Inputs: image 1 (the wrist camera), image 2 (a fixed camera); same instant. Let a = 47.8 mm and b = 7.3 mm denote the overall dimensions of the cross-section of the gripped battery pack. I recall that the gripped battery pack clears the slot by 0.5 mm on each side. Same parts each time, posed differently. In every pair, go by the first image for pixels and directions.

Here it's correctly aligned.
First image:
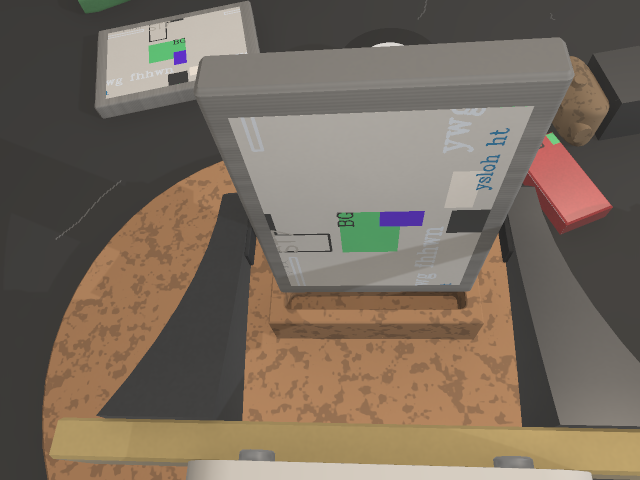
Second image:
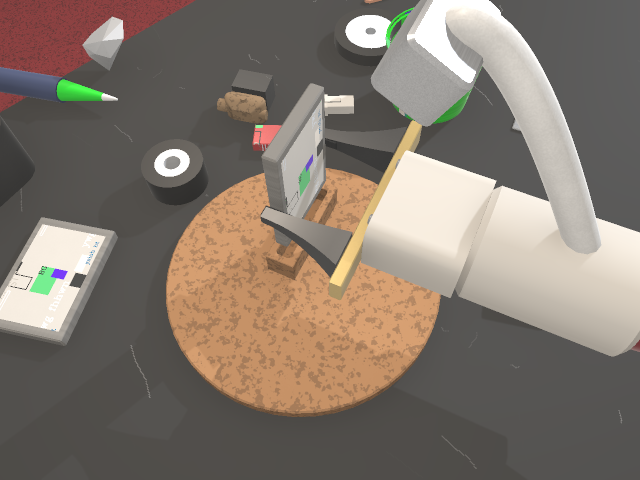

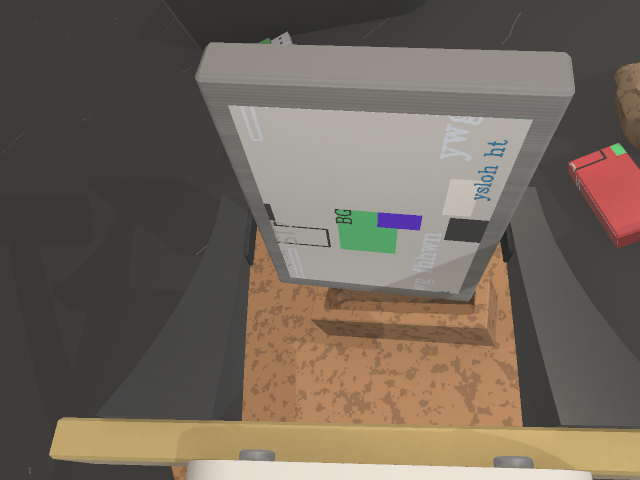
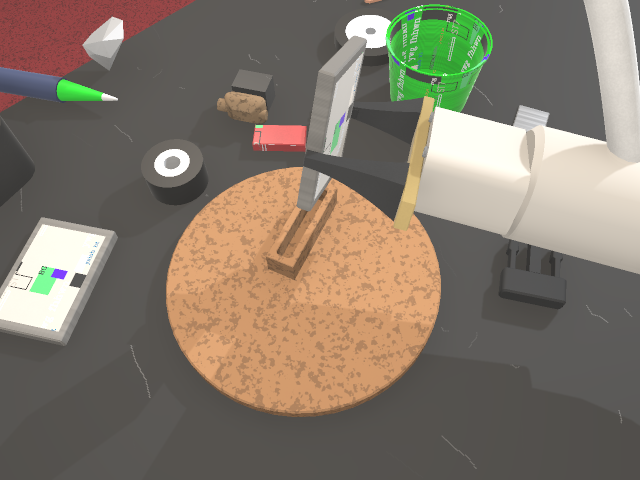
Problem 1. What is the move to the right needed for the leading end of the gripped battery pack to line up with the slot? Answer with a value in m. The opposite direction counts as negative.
-0.004
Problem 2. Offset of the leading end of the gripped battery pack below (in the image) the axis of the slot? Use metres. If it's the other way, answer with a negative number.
0.009
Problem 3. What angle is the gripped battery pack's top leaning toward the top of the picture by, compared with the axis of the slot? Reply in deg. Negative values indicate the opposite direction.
-6
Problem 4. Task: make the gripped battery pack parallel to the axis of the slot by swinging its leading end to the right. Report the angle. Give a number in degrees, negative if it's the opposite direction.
20
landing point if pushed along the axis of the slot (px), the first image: (408, 324)

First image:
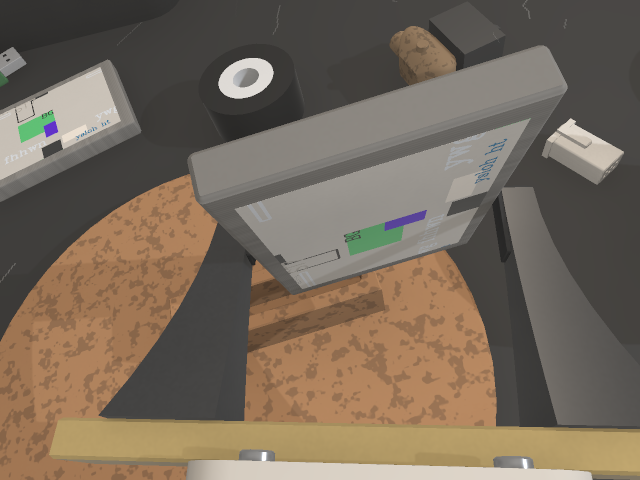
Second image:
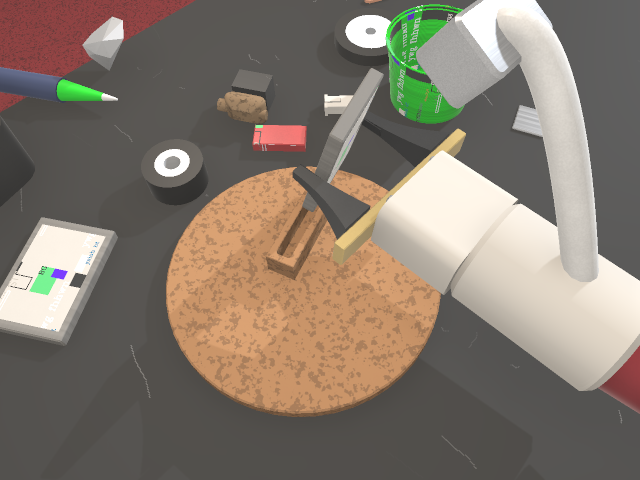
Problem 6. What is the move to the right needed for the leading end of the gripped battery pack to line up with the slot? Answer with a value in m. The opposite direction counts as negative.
-0.029
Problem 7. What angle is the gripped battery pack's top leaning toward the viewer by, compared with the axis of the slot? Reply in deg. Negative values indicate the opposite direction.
14
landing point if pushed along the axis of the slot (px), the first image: (376, 262)

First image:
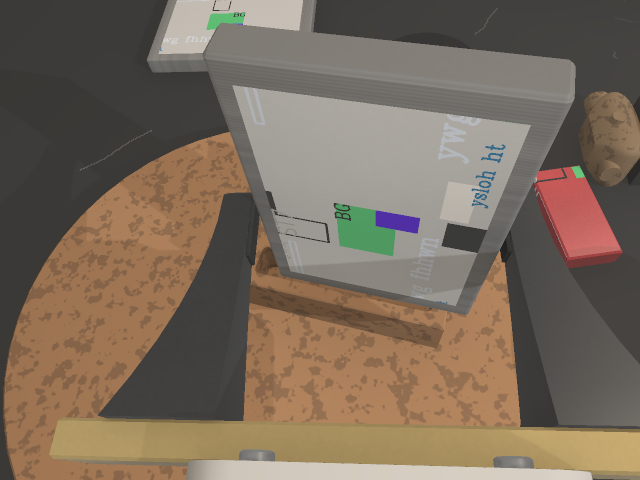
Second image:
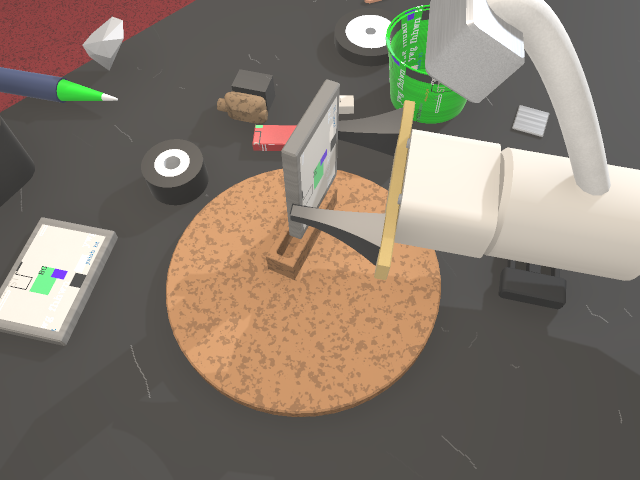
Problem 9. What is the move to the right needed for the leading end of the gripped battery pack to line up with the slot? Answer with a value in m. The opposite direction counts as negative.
-0.008
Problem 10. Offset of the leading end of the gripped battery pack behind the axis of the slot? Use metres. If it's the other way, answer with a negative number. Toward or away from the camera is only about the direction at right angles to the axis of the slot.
-0.005
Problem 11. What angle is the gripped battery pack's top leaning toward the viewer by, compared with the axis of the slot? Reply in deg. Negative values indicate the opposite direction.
1
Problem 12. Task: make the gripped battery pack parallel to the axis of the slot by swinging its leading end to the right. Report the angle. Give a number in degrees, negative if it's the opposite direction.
0
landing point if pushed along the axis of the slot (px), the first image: (372, 293)

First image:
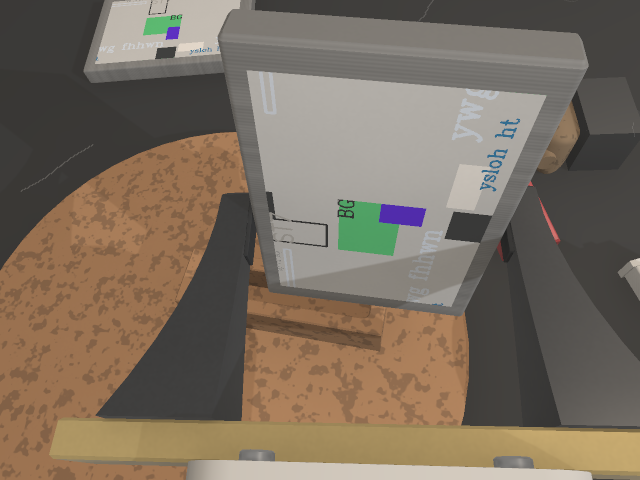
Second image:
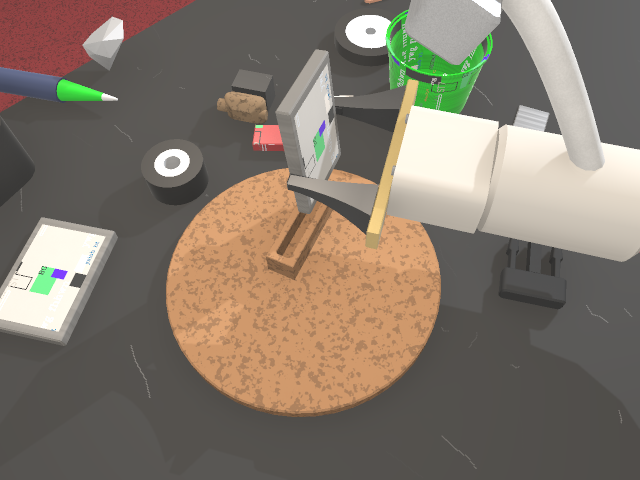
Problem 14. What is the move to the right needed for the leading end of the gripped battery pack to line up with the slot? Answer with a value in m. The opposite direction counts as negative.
-0.021
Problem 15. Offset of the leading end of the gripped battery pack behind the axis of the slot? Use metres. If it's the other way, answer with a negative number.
-0.010
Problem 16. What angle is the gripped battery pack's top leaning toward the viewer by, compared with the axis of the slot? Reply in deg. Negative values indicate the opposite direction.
-6
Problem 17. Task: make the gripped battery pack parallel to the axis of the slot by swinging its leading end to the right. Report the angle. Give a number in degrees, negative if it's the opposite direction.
6
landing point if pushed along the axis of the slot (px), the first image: (365, 303)
